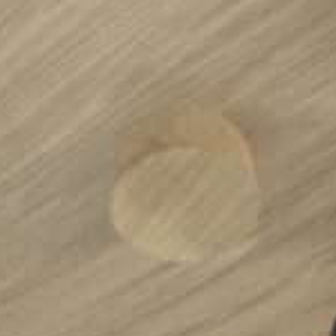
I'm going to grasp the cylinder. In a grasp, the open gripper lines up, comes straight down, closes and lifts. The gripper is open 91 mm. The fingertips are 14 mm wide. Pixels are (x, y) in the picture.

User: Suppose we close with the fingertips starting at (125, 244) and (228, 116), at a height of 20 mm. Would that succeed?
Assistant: Yes.
